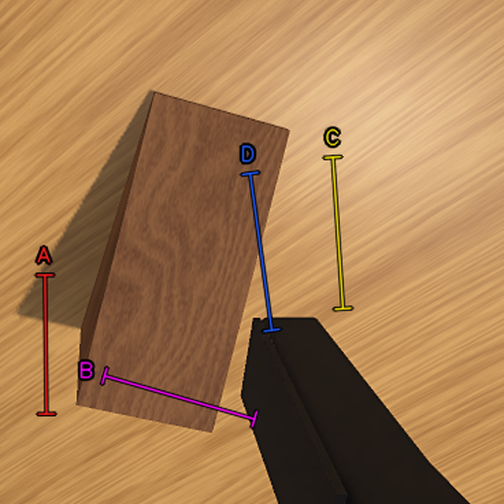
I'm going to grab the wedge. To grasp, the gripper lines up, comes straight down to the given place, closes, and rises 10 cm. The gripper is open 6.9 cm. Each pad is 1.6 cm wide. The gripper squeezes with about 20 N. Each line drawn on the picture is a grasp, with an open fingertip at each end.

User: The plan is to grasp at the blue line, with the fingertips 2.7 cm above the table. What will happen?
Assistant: A finger catches its edge, and pushes it aside.
